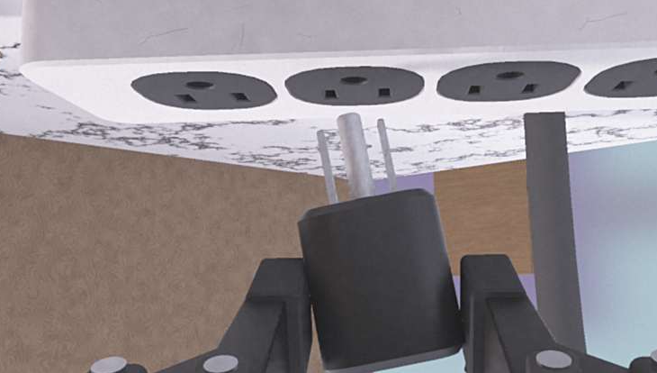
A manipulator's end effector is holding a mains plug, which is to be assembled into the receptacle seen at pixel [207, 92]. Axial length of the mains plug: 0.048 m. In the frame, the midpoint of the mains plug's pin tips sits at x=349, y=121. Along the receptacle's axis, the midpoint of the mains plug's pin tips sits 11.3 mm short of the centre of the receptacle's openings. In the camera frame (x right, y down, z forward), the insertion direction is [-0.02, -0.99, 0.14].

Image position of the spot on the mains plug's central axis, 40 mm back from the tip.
x=388, y=319

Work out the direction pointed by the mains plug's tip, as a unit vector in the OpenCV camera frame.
[-0.19, -0.97, 0.15]

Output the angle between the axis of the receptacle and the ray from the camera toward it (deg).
75°

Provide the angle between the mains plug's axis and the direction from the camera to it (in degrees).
77°

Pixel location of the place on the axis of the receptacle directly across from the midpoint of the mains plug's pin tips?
x=206, y=141

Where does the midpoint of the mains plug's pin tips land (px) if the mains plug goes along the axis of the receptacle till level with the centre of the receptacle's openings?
x=348, y=67

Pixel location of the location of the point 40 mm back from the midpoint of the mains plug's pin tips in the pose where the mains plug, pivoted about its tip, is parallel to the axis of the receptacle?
x=352, y=323

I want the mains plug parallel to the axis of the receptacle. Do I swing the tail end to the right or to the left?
left

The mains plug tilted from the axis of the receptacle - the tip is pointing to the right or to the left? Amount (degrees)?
left, 10°

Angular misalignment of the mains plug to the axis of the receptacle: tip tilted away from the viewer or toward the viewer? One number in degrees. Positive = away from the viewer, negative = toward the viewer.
2

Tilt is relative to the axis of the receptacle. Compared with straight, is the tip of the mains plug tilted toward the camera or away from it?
The tip is tilted 2° away from the camera.

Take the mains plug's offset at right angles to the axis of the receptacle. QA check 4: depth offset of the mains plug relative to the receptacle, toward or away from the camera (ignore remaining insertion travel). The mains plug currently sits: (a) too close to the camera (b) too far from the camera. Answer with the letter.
a

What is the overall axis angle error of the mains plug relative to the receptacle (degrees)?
10°
